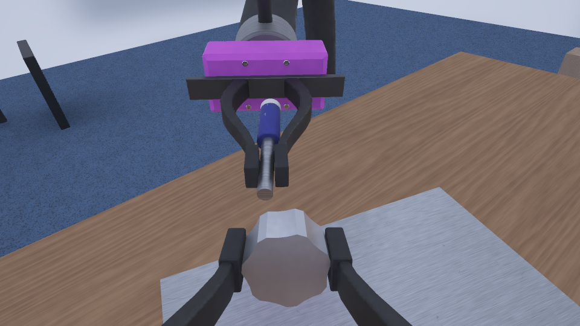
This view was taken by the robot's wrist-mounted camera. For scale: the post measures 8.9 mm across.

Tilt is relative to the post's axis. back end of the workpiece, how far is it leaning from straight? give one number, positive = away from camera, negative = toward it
-17°
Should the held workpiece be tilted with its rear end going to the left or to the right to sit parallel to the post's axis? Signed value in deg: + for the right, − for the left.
0
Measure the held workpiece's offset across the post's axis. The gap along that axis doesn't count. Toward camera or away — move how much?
5.9 mm away from the camera.
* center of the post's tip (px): [265, 194]
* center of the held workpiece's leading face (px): [285, 242]
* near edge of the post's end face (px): [265, 188]
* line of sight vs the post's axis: 43 degrees
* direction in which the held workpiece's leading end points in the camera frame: [-0.03, -0.37, 0.93]
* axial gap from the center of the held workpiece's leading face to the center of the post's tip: 36.9 mm
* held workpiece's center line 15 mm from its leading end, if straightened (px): [285, 271]
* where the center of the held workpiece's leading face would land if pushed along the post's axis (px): [285, 187]
